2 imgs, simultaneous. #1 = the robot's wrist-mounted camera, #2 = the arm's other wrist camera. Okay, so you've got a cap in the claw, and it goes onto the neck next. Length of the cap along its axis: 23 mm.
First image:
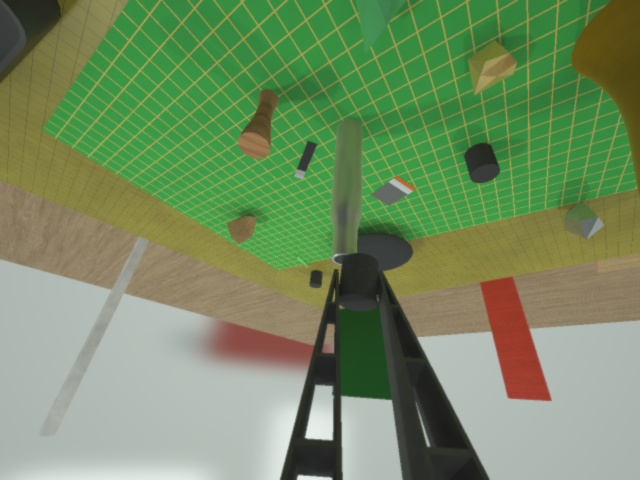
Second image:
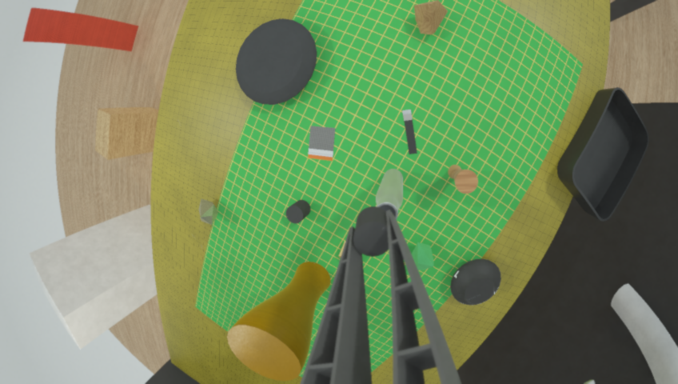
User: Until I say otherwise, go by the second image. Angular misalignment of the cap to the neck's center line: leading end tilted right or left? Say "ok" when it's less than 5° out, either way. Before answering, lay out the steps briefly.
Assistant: Leading end at (373, 222)
20 mm back along its center line: (372, 236)
If it were straight, that would be at (368, 235)
The difference has a component of 4.5 px right
At about 1.94 px/mm, that's 4.5 / 1.94 = 2.3 mm
Its back end leans asin(2.3 / 20) = 7° that way, so its leading end points left
Final answer: Left
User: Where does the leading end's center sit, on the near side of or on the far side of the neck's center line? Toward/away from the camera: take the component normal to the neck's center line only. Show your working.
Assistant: The second image: leading end at (373, 222), neck at (386, 214)
The first image: leading end at (360, 262), neck at (344, 259)
Let g be the gap along the axis, d the offset away from the second image's camera, and s the offset to the right in the second image
s ≈ -6.1 mm
In the second image it looks 6.1 mm out along the axis: 0.32 g + 0.94 d + 0.06 s = 6.1
In the first image it looks 1.2 mm out along the axis: 0.89 g - 0.33 d - 0.32 s = 1.2
Solving: g = 1.5 mm, d = 6.4 mm
Final answer: Far side
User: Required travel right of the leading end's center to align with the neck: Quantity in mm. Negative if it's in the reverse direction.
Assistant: 6.1
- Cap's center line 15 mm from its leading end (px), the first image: (358, 287)
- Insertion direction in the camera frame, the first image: [0.08, -0.85, 0.52]
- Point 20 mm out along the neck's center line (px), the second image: (383, 226)
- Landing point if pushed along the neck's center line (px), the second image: (373, 221)
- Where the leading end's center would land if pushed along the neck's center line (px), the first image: (360, 260)
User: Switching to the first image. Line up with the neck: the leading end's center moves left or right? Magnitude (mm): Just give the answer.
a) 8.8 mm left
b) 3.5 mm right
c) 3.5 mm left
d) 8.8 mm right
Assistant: a
